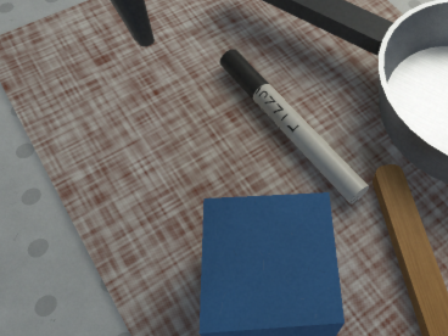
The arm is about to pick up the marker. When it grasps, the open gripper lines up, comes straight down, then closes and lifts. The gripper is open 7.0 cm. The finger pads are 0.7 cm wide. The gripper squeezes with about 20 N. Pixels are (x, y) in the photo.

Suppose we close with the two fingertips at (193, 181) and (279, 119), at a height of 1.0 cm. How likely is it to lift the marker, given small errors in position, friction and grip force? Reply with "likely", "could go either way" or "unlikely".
unlikely
